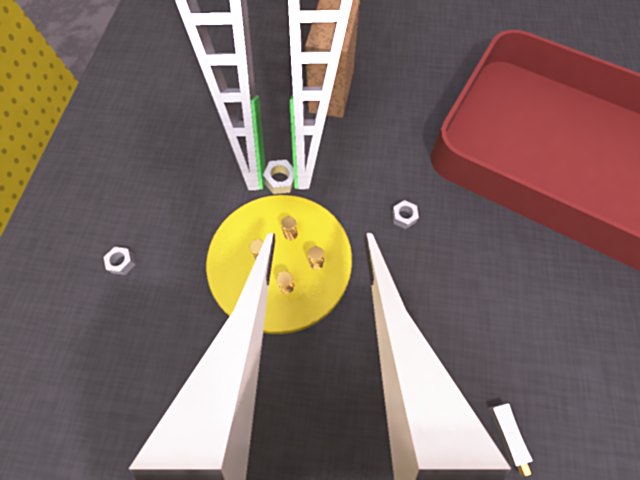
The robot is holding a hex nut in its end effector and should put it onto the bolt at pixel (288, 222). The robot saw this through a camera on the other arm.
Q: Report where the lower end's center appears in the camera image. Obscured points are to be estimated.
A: [279, 180]
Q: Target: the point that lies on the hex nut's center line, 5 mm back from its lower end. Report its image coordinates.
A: [279, 175]
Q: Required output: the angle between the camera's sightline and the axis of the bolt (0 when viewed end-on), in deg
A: 26°
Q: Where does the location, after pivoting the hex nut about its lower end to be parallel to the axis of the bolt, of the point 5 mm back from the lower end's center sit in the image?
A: [278, 174]
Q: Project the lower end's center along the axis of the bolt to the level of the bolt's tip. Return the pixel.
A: [285, 209]
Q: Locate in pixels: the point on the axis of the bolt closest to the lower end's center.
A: [283, 195]
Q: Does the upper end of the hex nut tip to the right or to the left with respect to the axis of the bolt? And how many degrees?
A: Right, 7°
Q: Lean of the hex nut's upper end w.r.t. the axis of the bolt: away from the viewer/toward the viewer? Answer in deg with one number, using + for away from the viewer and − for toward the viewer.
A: -5
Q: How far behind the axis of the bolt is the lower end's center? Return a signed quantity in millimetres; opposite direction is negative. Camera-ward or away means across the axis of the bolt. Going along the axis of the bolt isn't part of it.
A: 7.9
